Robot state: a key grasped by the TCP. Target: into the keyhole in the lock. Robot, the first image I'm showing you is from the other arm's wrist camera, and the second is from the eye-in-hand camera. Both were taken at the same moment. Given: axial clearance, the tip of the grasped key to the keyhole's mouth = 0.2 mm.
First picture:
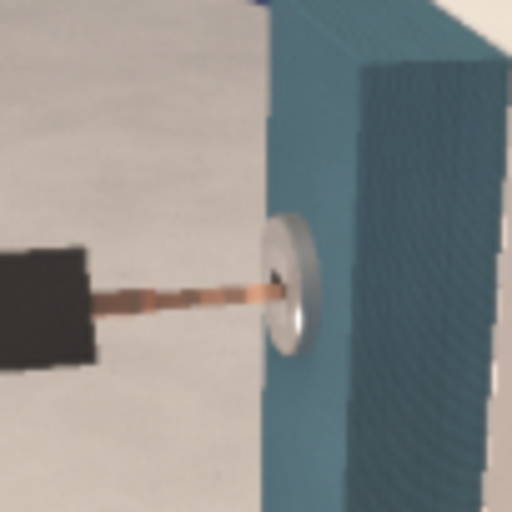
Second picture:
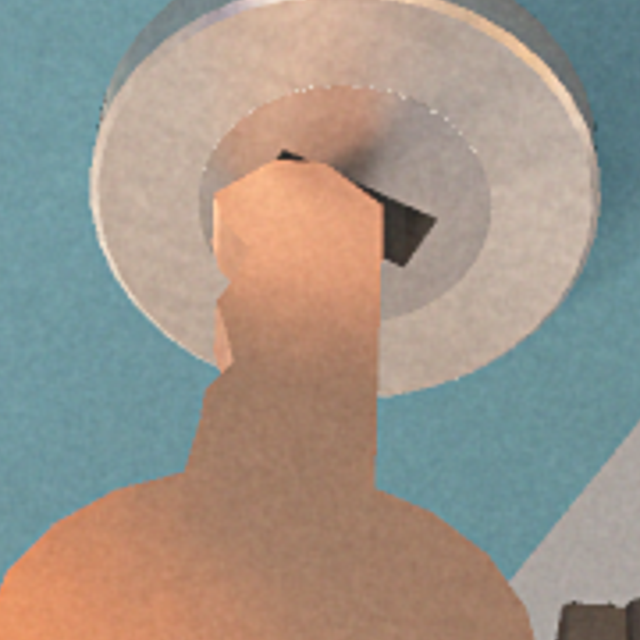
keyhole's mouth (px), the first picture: (278, 285)
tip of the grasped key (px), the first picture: (282, 292)
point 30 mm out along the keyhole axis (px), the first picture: (99, 299)
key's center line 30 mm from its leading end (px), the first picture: (101, 305)
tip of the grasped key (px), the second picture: (298, 186)
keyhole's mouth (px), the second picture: (344, 208)
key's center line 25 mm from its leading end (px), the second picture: (269, 571)
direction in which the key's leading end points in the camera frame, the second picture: [0.03, -0.61, 0.79]
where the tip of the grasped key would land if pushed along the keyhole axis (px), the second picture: (299, 184)
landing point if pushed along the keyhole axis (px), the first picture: (283, 292)

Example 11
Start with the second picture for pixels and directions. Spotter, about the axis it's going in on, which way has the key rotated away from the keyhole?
Counterclockwise

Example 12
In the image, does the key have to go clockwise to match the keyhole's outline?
Yes.

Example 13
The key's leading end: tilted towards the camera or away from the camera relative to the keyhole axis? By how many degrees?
0°

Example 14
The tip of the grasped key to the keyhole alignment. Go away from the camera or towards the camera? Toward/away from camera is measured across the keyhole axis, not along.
away

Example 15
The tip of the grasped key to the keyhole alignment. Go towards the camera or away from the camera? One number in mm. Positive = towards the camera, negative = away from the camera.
-1.3

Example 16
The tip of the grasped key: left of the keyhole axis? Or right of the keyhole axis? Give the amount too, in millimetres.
left, 2.2 mm

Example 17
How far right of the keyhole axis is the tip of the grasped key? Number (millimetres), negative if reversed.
-2.2

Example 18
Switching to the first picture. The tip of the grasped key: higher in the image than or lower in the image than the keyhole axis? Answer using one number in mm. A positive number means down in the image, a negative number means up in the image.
+1.1

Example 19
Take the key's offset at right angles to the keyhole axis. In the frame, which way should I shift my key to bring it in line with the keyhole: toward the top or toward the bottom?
top

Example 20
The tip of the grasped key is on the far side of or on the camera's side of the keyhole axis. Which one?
camera's side

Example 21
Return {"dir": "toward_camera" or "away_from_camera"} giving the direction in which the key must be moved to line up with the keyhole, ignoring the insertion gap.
{"dir": "away_from_camera"}
